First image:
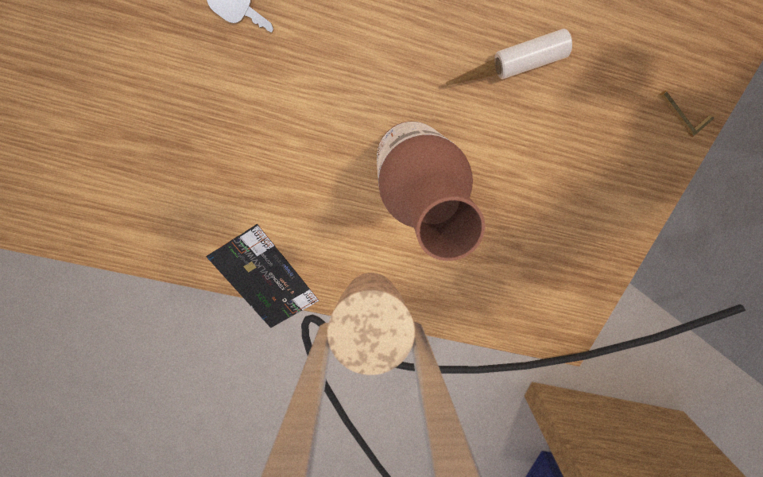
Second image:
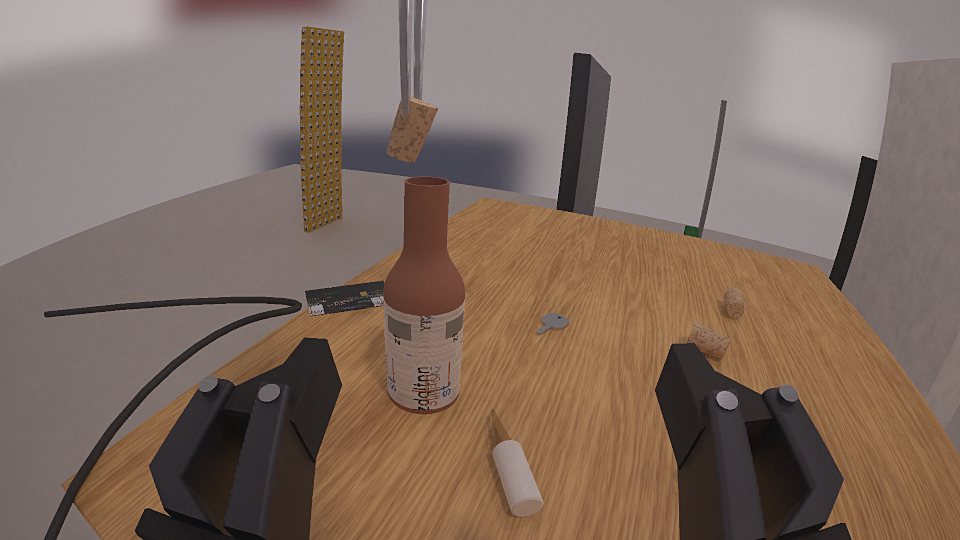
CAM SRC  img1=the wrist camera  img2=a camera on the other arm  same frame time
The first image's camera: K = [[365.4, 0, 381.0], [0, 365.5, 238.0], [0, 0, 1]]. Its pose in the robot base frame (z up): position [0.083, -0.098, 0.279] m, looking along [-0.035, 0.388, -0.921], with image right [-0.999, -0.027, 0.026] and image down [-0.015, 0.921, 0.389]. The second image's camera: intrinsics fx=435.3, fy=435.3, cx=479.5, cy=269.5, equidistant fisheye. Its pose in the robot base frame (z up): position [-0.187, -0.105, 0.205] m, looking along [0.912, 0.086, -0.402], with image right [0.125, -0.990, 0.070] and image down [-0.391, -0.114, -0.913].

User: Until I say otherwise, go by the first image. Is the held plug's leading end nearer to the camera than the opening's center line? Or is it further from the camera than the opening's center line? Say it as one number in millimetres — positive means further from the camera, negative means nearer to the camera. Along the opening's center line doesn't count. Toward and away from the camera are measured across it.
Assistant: +17.0
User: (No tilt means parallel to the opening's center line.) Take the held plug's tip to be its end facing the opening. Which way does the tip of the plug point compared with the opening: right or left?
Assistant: Left
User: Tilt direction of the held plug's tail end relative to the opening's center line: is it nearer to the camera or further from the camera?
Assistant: Nearer
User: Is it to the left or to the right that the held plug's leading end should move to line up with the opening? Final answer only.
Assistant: Right
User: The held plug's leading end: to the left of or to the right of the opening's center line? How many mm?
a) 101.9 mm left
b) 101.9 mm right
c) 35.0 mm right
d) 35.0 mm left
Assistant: d
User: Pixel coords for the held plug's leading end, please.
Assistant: [371, 298]
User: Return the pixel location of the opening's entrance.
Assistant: [450, 230]
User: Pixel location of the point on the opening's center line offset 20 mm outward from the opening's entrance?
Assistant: [463, 252]
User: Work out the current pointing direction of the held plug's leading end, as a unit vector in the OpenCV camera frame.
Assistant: [-0.03, -0.09, 1.00]
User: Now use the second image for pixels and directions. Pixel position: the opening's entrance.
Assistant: [427, 181]
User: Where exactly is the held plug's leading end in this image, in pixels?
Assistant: [400, 156]
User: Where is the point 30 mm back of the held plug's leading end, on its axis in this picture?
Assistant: [416, 113]
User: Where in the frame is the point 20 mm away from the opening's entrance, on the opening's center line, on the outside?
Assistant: [428, 146]
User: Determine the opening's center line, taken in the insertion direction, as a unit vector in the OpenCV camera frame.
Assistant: [-0.07, 0.91, 0.40]
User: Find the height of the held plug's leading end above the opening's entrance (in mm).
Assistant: 8.3 mm
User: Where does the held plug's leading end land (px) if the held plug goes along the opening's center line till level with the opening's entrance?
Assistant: [400, 169]
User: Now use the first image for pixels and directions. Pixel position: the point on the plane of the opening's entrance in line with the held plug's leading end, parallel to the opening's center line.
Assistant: [371, 287]
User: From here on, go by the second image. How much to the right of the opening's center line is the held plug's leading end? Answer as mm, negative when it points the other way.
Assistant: -16.5
